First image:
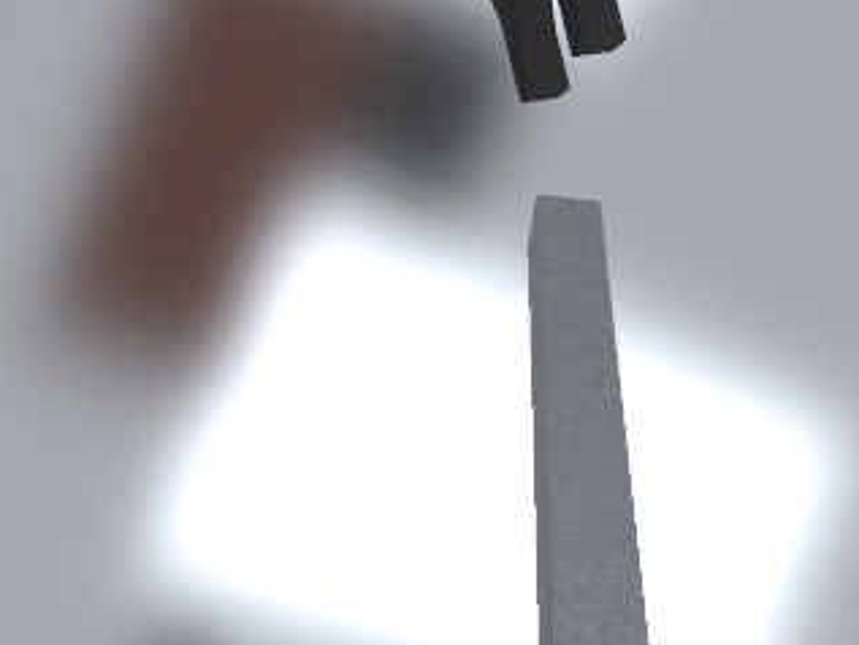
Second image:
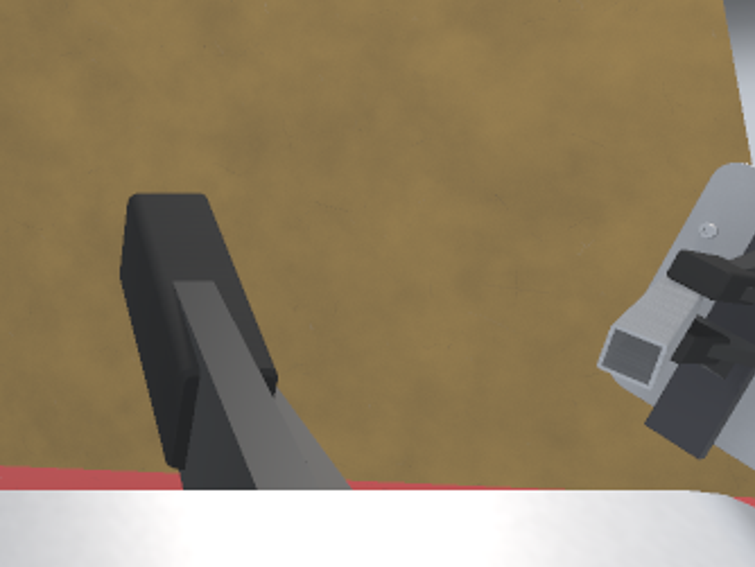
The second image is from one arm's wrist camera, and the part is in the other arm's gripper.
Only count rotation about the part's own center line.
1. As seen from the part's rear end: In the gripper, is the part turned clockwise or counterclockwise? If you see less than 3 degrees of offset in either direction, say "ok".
Clockwise
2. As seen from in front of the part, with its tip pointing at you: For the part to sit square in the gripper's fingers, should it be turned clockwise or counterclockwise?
Clockwise
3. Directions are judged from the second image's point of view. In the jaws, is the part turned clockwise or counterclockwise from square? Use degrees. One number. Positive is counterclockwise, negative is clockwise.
7
